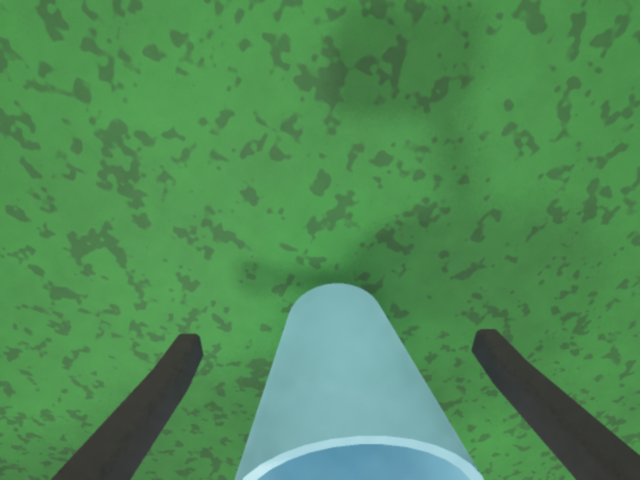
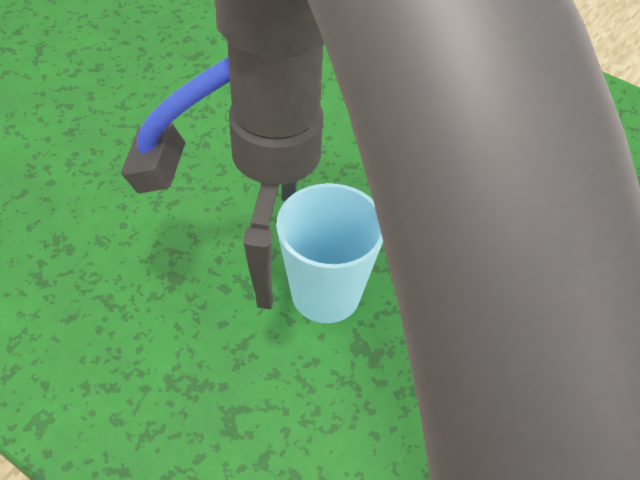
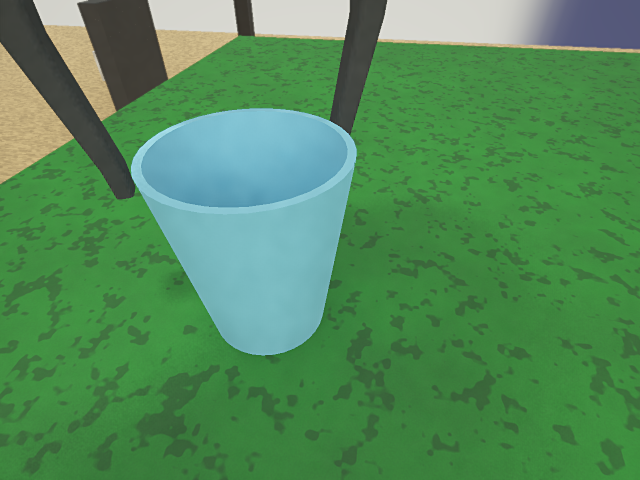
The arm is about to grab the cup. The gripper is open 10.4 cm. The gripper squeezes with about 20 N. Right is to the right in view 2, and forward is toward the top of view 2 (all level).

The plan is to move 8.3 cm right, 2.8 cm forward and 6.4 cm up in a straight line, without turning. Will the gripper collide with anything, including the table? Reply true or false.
true
